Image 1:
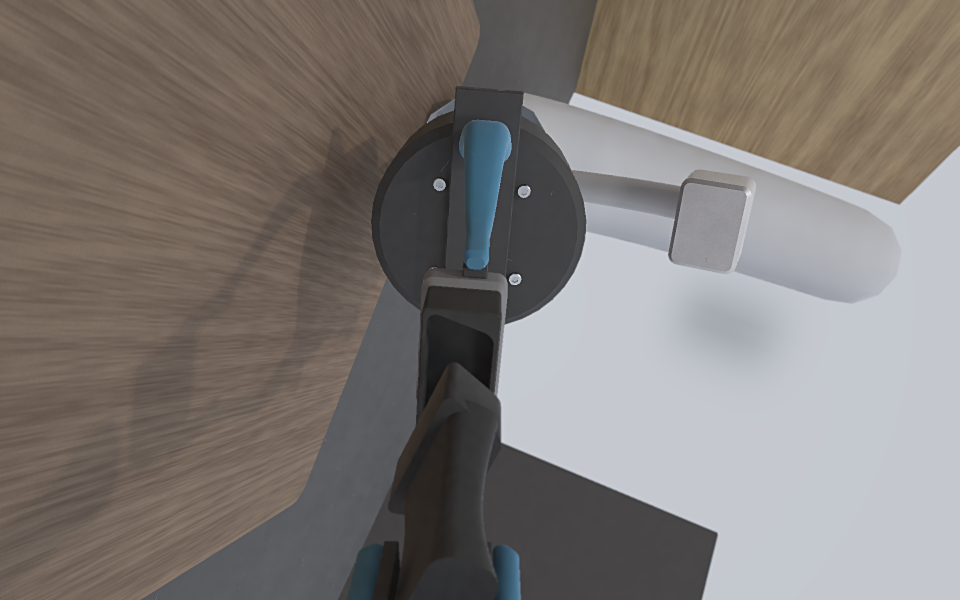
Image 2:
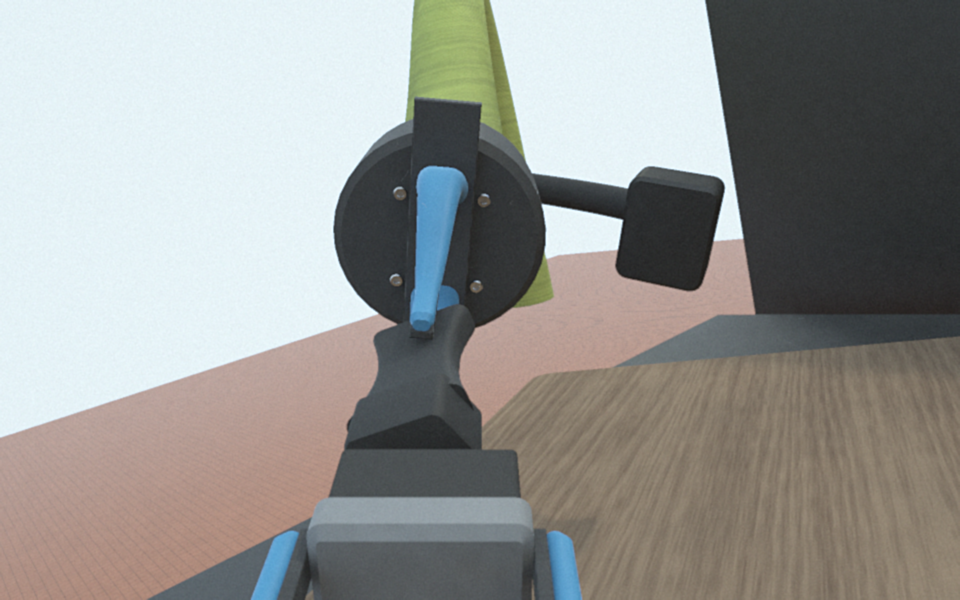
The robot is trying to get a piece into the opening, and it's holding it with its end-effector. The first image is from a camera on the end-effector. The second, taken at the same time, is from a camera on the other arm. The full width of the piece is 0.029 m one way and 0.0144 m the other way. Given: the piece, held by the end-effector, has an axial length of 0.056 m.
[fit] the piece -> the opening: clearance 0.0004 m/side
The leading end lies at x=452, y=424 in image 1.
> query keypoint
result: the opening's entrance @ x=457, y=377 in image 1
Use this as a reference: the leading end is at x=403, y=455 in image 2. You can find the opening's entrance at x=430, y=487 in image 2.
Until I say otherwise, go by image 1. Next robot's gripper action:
Twist the piece 21 deg anticlockwise, as seen from its tail end. Move the piece 6.0 mm nearer to the camera. Then slide it straight in.
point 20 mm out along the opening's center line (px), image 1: x=452, y=424
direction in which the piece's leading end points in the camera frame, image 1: [0.02, -0.37, 0.93]
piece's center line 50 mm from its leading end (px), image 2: x=422, y=343
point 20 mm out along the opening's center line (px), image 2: x=436, y=428
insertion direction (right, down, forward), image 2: [0.00, 0.39, -0.92]
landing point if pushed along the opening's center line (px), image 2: x=398, y=487
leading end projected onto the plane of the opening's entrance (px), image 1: x=455, y=400

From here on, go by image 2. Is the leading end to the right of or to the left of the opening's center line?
left

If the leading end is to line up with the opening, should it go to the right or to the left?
right
